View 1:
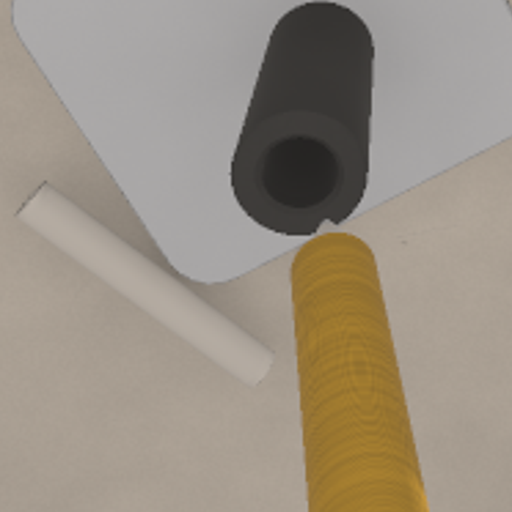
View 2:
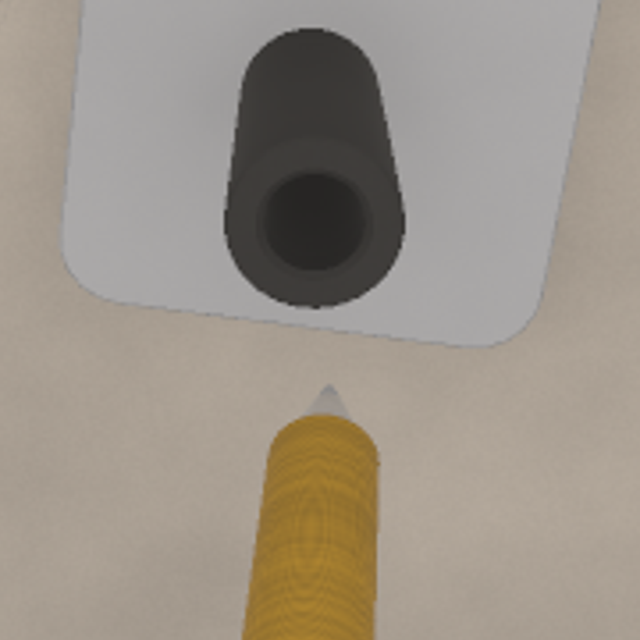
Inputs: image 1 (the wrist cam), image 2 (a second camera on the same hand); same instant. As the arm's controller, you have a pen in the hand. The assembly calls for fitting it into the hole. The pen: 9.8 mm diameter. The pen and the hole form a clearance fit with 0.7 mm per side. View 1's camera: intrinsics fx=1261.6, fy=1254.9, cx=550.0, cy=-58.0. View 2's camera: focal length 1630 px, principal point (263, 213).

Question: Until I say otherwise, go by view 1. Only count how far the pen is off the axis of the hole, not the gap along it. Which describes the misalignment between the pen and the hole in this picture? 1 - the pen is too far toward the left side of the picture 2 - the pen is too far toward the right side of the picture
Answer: 2
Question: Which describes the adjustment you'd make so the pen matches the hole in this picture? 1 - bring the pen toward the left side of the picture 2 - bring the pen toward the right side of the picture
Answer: 1
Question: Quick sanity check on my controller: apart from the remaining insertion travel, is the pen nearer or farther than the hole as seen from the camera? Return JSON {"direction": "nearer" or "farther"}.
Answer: {"direction": "nearer"}
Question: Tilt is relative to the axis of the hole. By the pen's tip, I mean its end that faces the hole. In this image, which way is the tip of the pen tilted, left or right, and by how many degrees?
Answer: Left, 6 degrees
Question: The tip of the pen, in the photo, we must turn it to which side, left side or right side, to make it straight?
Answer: right
